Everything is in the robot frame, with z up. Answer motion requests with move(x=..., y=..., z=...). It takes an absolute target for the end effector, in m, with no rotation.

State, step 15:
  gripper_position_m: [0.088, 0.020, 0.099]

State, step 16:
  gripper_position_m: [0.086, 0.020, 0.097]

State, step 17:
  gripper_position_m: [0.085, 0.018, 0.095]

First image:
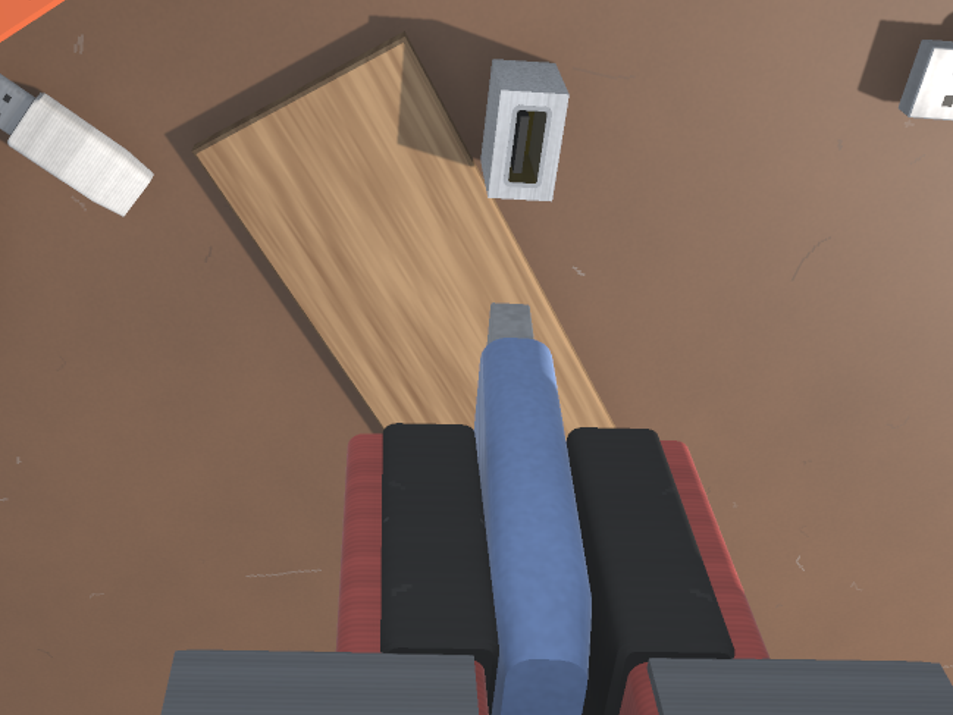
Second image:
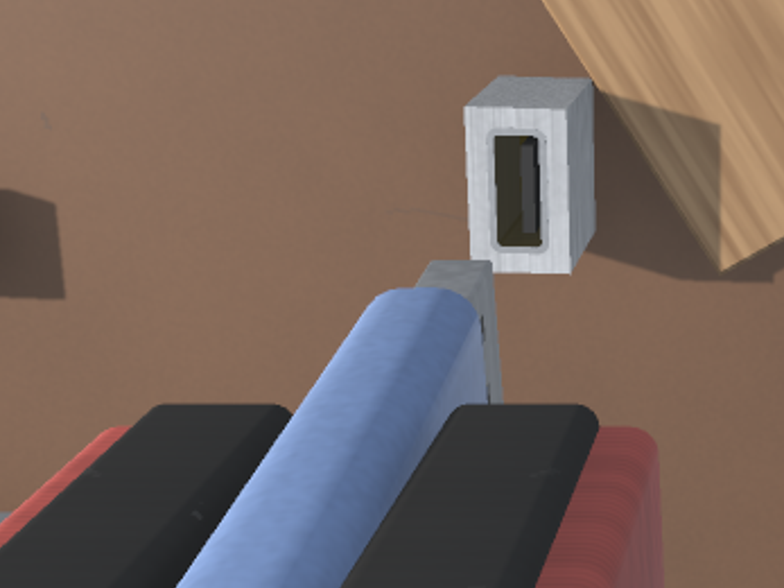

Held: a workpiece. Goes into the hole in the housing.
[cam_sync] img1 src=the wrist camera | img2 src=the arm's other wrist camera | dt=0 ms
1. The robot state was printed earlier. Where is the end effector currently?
[0.085, 0.018, 0.095]
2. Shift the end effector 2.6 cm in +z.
move(x=0.085, y=0.018, z=0.121)
